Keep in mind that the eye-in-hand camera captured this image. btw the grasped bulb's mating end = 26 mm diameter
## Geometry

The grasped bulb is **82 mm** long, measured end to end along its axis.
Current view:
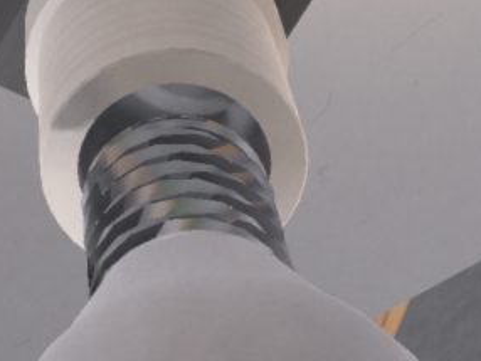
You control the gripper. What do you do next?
It's lined up and straight, so guide it straight in.
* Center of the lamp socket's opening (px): x=174, y=167
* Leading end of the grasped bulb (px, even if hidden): x=175, y=192
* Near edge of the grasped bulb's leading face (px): x=162, y=118
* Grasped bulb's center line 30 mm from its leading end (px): x=202, y=350
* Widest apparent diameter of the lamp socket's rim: 194 px
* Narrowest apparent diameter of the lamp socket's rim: 164 px
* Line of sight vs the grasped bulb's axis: 36°
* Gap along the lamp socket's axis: 6.1 mm
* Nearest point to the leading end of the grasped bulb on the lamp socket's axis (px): x=178, y=194
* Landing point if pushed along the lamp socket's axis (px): x=170, y=166
